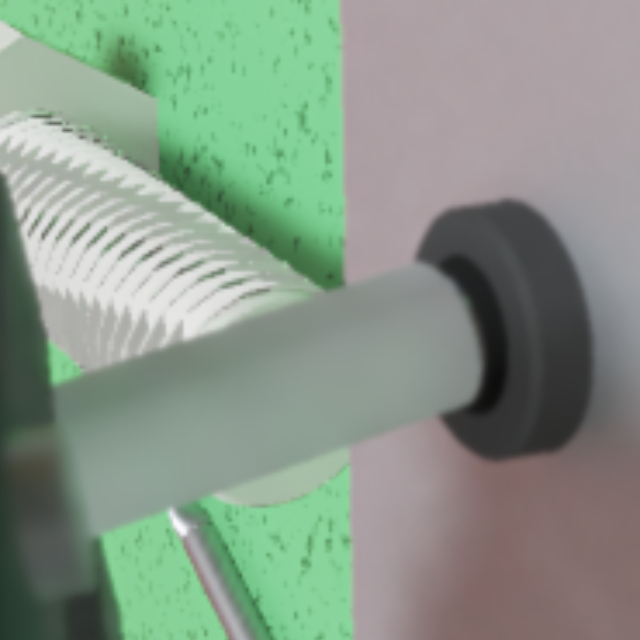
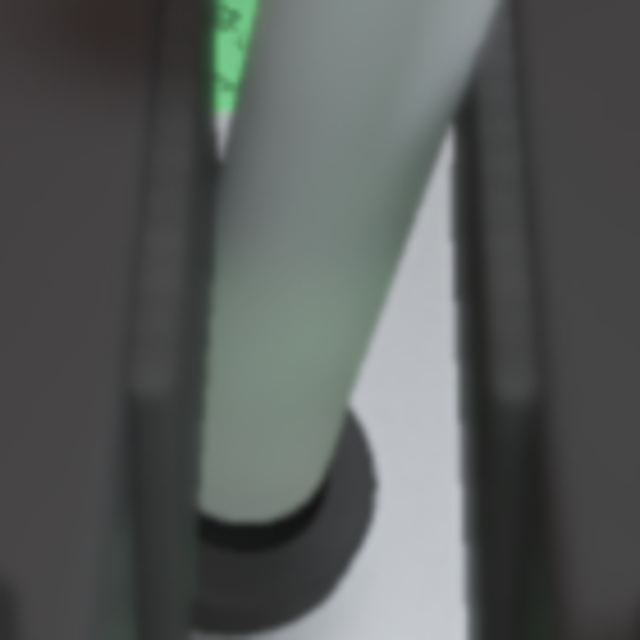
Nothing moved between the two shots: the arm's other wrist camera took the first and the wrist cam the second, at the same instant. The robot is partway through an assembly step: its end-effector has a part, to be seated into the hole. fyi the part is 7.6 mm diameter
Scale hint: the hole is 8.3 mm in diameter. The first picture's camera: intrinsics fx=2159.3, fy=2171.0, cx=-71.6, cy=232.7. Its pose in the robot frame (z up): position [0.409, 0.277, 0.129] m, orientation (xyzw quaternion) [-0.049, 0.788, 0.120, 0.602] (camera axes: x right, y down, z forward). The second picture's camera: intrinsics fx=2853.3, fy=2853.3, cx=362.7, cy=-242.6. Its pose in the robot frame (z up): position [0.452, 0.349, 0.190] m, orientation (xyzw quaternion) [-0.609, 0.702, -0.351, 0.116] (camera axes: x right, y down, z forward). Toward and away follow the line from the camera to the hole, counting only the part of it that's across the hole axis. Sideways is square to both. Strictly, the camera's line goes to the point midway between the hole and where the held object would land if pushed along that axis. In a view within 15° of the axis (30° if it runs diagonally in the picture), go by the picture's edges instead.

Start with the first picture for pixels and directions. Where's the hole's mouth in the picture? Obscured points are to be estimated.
[466, 335]
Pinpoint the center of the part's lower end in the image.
[449, 330]
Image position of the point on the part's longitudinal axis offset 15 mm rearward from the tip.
[189, 420]
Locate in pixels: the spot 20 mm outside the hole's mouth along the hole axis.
[97, 393]
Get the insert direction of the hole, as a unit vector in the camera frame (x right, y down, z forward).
[0.96, -0.13, 0.25]
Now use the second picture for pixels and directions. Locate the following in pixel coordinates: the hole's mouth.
[239, 465]
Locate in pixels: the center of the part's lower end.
[243, 444]
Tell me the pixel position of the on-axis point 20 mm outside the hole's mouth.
[357, 233]
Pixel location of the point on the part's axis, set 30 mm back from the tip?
[335, 132]
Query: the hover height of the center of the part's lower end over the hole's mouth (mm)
1 mm
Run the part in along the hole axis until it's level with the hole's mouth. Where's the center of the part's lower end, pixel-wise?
[239, 451]
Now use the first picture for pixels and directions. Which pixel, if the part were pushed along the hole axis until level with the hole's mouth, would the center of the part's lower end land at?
[460, 328]
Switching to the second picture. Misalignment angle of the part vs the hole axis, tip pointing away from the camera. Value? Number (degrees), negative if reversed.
8.3
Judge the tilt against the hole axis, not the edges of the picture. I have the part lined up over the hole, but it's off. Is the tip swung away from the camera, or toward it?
Away from the camera.
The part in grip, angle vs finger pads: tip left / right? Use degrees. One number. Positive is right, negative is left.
-7.4
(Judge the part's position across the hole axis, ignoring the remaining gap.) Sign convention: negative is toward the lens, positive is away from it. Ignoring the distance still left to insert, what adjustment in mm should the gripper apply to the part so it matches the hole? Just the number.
-1
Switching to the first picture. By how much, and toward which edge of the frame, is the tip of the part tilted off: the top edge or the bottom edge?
9.1° toward the top edge
